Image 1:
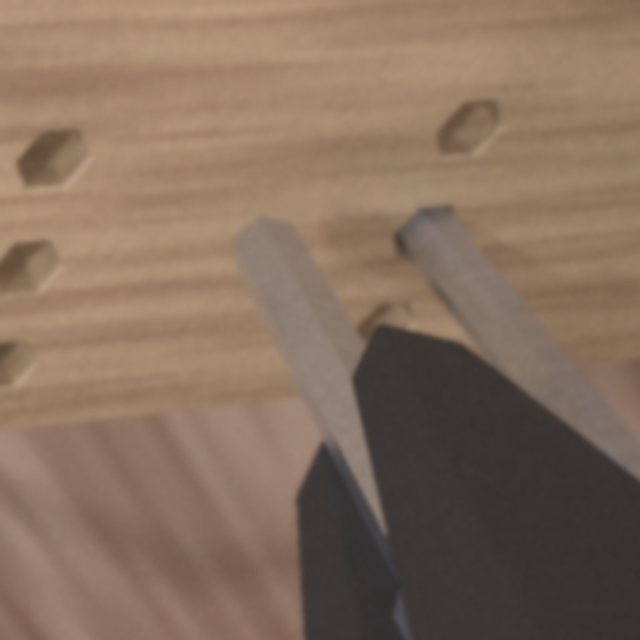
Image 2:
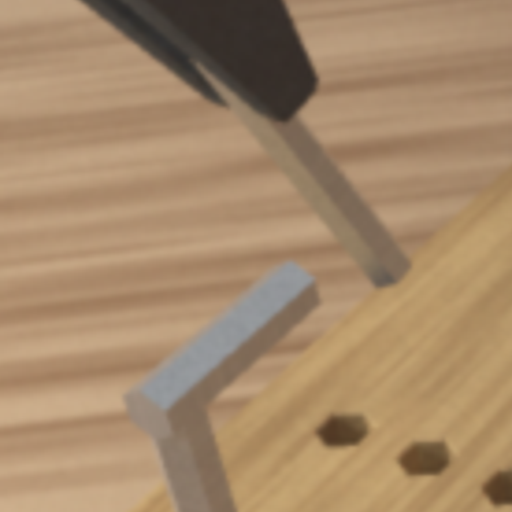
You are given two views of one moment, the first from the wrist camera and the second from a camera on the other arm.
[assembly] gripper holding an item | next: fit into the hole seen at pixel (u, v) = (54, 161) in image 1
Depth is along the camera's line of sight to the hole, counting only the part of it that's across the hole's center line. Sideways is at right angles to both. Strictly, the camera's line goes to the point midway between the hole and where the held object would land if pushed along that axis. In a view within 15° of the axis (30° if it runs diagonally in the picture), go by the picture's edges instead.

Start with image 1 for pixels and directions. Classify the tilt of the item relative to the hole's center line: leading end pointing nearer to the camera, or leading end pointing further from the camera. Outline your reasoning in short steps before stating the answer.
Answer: If it were straight, the item would be seen about 49° from end-on
It's seen about 28° from end-on
Its tail end leans 49 - 28 = 21° nearer to the camera, so its leading end points further from the camera
Final answer: Further
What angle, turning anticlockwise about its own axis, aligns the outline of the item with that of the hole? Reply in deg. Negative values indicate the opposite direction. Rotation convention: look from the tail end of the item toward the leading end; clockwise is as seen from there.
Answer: +10
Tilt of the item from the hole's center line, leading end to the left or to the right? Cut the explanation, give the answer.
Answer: Right
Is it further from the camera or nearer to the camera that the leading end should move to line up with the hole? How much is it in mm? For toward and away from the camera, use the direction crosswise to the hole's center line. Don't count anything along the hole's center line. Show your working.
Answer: Image 1: leading end at (263, 244), hole at (54, 161)
Image 2: leading end at (393, 272), hole at (345, 428)
Let g be the gap along the axis, d the offset away from image 1's camera, and s the offset to the right in image 1
s ≈ 8.2 mm
In image 1 it looks 11.5 mm out along the axis: 0.69 g + 0.73 d - 0.03 s = 11.5
In image 2 it looks 7.6 mm across the axis (right is positive): 0.99 d + 0.15 s = 7.6
Solving: g = 10.2 mm, d = 6.4 mm
Final answer: Nearer, 6.4 mm
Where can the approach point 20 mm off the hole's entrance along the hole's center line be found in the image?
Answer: (175, 361)
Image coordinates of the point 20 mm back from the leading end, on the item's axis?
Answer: (348, 397)
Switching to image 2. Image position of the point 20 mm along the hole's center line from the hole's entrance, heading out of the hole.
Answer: (299, 249)
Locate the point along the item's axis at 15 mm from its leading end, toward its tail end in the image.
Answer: (303, 158)
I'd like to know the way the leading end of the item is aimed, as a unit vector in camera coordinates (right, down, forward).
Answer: [0.43, 0.65, 0.62]
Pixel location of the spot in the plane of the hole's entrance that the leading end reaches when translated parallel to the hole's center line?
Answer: (414, 362)
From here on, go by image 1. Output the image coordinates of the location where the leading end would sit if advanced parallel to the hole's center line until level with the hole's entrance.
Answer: (196, 149)
